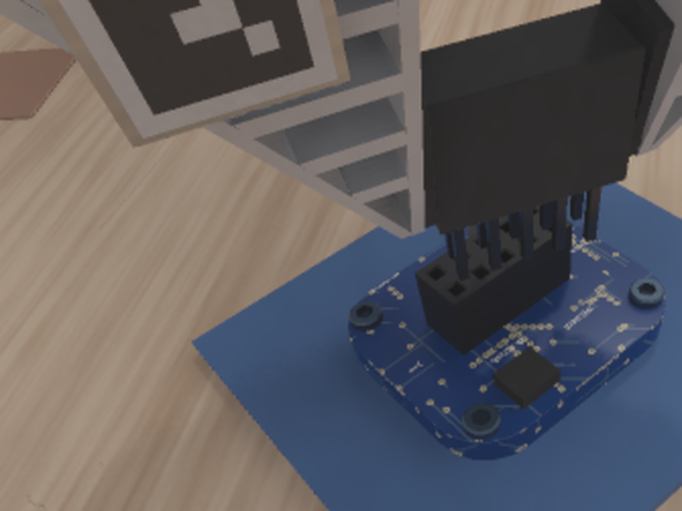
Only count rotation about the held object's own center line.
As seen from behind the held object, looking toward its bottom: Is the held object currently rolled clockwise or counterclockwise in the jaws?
Clockwise

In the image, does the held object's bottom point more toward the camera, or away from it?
Away
